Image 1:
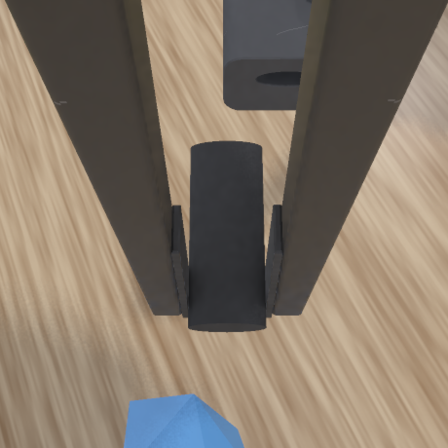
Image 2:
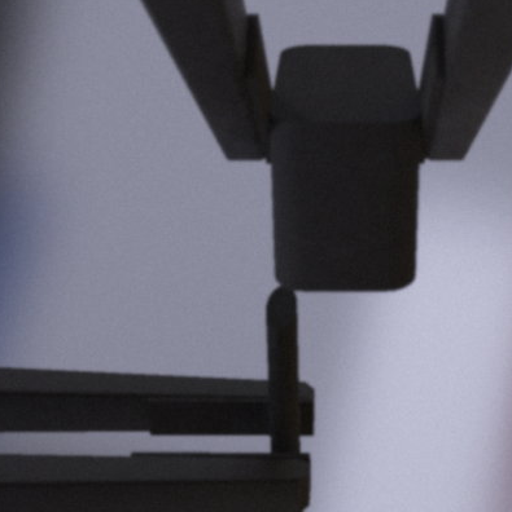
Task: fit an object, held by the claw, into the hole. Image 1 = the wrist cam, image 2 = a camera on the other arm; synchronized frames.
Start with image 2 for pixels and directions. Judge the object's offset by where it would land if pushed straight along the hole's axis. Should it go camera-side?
Yes.

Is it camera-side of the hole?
No.

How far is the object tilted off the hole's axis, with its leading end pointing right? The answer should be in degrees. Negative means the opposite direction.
0

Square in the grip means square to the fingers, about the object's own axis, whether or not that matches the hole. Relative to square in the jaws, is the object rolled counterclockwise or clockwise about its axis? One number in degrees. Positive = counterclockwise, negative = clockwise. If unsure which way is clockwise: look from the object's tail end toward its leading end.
0

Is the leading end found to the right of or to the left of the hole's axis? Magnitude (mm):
left, 7.5 mm

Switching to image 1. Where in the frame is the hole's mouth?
x=288, y=79

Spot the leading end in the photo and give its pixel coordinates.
x=226, y=148

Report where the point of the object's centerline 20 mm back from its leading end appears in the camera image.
x=226, y=245

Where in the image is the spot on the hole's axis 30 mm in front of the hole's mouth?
x=293, y=208

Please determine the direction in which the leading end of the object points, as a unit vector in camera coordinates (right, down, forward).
[0.00, -0.94, 0.35]

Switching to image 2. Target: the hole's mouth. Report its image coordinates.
x=328, y=229

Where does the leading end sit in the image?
x=281, y=306

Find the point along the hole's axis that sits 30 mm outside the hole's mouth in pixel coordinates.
x=330, y=398

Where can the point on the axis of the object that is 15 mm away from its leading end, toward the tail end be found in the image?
x=283, y=381

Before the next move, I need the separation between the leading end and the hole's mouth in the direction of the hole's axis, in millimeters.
21.3 mm

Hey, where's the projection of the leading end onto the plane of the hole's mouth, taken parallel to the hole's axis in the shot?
x=278, y=190

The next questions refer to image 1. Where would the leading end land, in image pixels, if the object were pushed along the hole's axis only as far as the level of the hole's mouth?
x=226, y=54

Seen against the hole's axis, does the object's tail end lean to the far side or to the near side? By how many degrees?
0°
